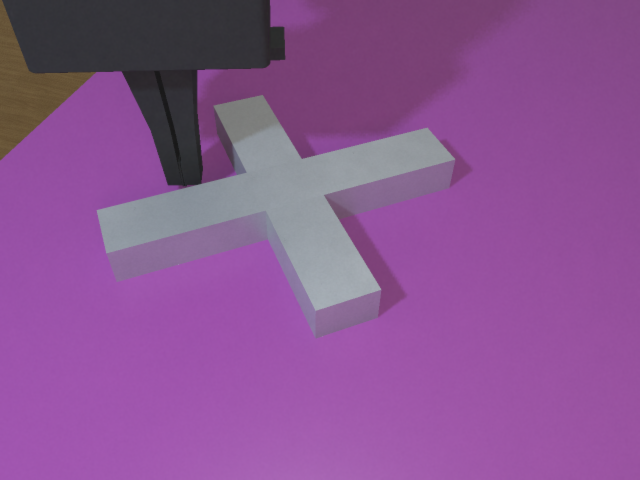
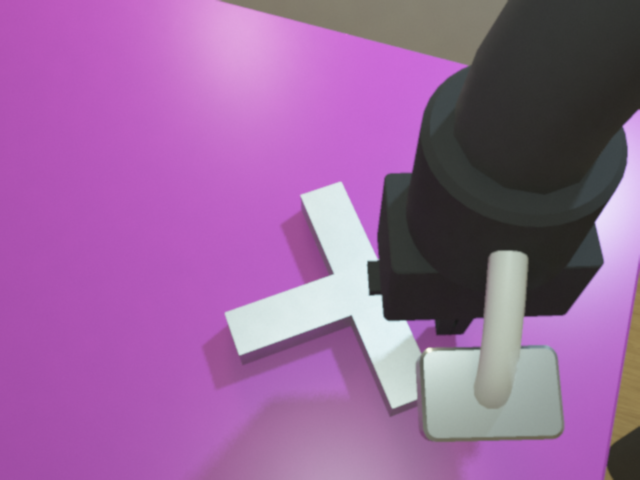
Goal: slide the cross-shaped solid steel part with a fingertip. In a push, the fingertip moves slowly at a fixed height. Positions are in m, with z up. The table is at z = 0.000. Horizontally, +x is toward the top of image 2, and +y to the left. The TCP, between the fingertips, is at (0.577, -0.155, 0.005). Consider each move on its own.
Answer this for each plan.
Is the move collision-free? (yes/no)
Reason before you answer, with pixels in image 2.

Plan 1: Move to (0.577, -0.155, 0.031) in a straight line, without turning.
Path of the gripper's tip: (448, 326) to (455, 308)
Height above the table: 0.005 m to 0.031 m
Nothing is in the way.
Answer: yes

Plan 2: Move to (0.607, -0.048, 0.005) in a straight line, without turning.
Path of the gripper's tip: (448, 326) to (264, 279)
Height above the table: 0.005 m to 0.005 m
After 0.019 m, a finger hits the cross-shaped solid steel part at (404, 320).
Answer: no

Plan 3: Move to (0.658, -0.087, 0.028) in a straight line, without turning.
Path of the gripper's tip: (448, 326) to (329, 185)
Height above the table: 0.005 m to 0.028 m
After 0.015 m, a finger hits the cross-shaped solid steel part at (418, 290).
Answer: no

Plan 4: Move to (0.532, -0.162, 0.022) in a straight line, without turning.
Path of the gripper's tip: (448, 326) to (473, 394)
Height above the table: 0.005 m to 0.022 m
Nothing is in the way.
Answer: yes

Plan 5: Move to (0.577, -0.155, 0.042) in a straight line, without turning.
Path of the gripper's tip: (448, 326) to (458, 300)
Height above the table: 0.005 m to 0.042 m
Nothing is in the way.
Answer: yes
